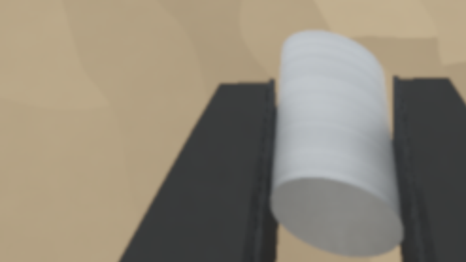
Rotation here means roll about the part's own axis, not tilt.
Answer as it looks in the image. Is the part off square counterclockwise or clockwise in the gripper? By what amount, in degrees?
30° clockwise
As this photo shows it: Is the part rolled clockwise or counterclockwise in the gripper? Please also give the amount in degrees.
30° clockwise
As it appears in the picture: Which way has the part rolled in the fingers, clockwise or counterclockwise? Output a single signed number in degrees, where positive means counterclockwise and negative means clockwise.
-30
